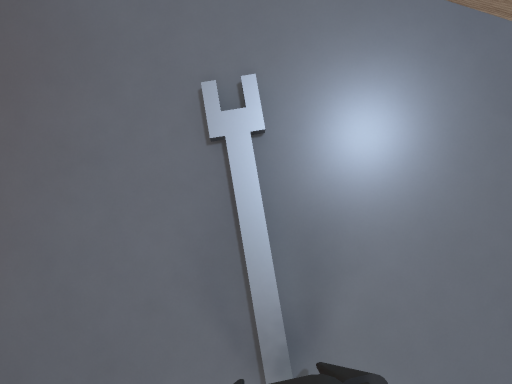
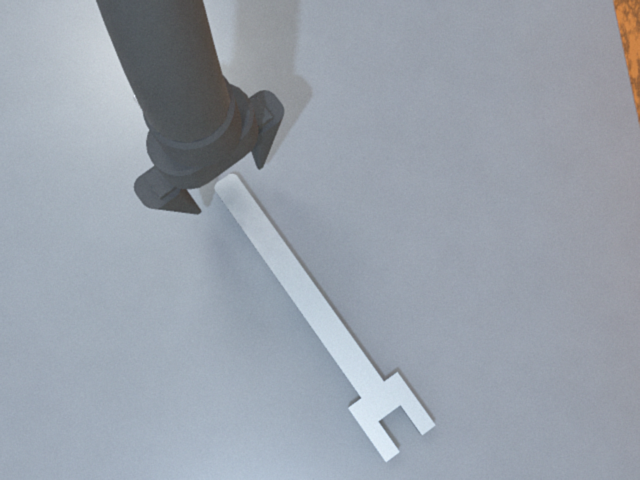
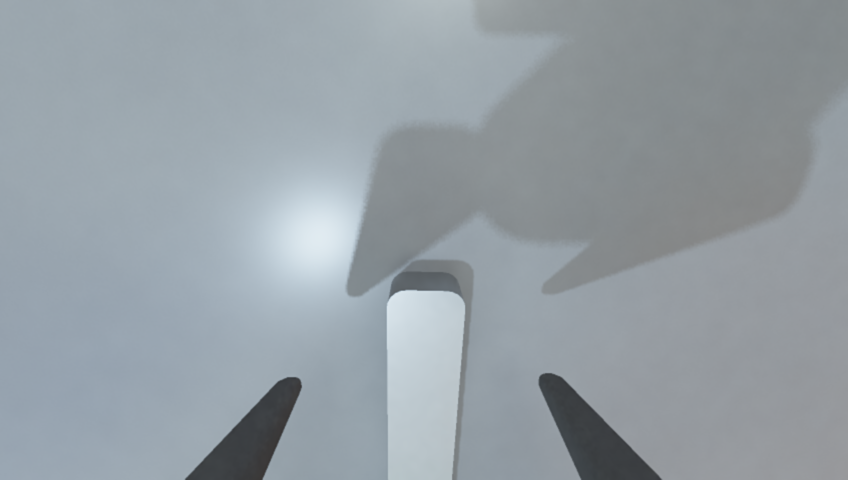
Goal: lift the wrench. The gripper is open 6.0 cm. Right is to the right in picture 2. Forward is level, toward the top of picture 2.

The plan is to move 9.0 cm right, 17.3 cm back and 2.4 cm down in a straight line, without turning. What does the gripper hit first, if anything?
The wrench
